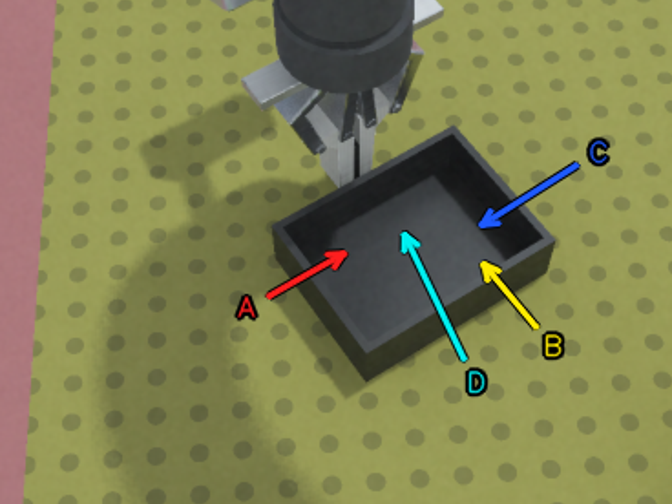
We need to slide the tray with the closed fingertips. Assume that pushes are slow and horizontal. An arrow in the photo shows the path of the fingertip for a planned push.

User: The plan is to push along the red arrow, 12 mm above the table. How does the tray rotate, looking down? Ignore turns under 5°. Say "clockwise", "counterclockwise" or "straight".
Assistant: clockwise
